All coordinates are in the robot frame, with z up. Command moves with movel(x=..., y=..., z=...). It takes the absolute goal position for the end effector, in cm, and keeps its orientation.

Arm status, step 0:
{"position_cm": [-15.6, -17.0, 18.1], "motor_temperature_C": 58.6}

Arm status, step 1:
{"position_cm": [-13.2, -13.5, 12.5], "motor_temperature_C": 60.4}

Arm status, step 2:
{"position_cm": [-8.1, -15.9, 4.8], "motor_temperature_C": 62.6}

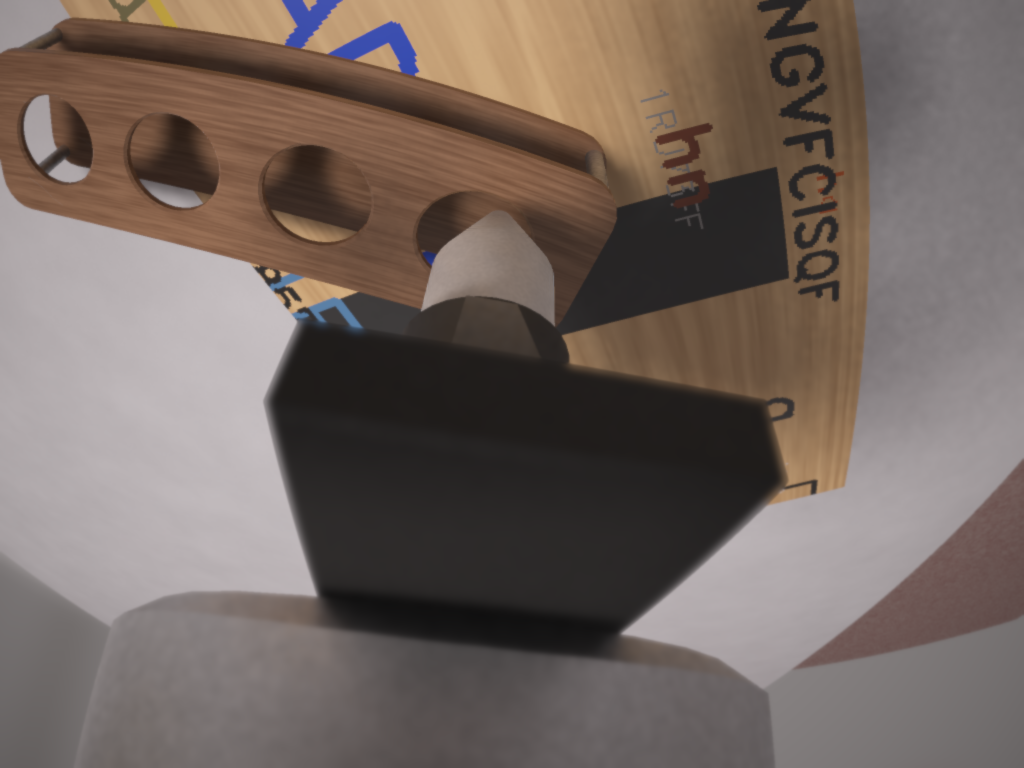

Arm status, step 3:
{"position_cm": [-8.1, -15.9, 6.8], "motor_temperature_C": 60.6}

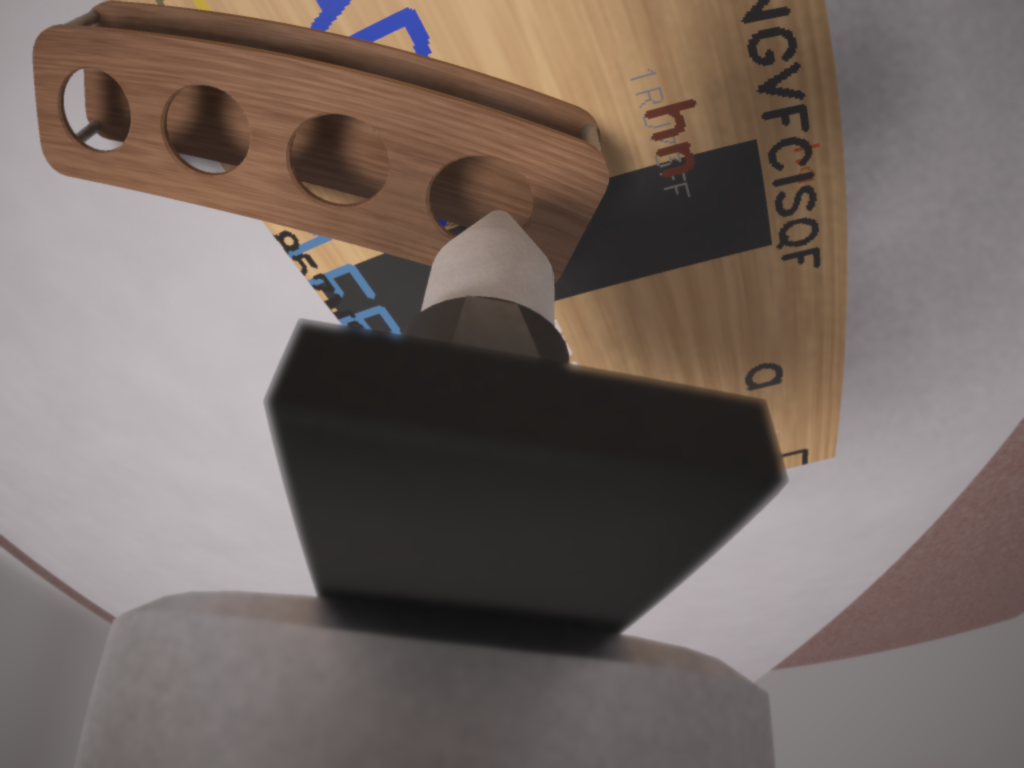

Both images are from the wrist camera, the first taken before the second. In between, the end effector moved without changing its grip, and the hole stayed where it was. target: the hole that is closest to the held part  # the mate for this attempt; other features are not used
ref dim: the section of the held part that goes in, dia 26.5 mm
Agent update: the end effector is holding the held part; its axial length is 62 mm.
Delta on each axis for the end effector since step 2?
[0.0, 0.0, 2.0]
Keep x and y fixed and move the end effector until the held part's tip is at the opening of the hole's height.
movel(x=-8.1, y=-15.9, z=4.7)
